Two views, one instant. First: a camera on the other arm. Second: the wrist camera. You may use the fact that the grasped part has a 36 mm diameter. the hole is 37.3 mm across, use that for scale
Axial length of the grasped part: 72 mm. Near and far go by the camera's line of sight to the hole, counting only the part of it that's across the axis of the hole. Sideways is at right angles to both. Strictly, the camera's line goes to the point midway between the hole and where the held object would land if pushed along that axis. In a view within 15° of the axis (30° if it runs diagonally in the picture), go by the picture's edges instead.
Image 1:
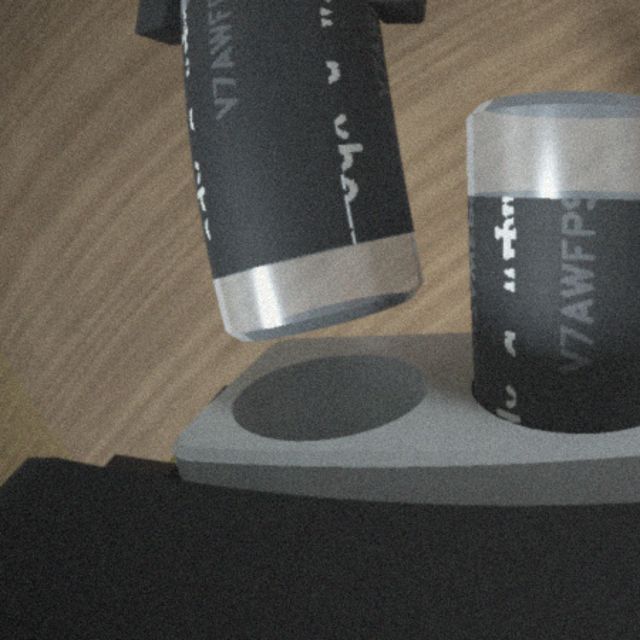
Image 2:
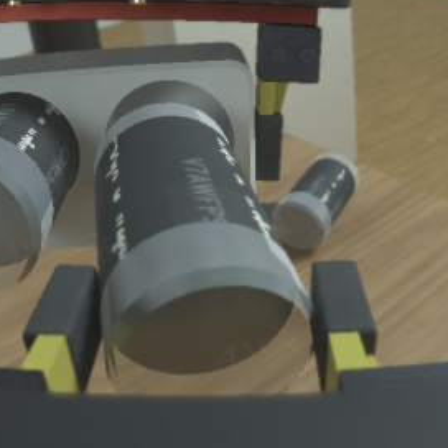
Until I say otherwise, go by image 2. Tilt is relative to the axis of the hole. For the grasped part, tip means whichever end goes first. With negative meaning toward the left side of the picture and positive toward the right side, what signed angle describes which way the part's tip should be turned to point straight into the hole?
+9.7°
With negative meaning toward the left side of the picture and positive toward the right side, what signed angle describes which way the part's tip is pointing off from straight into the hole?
-9.7°
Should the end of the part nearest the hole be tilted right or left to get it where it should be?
right
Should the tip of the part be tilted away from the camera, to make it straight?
Yes
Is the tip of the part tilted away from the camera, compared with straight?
No
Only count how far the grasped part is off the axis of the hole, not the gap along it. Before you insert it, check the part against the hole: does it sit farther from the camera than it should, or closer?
Farther
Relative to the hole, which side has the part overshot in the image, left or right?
Left
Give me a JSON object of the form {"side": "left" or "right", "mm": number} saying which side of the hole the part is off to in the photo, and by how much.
{"side": "left", "mm": 1.1}
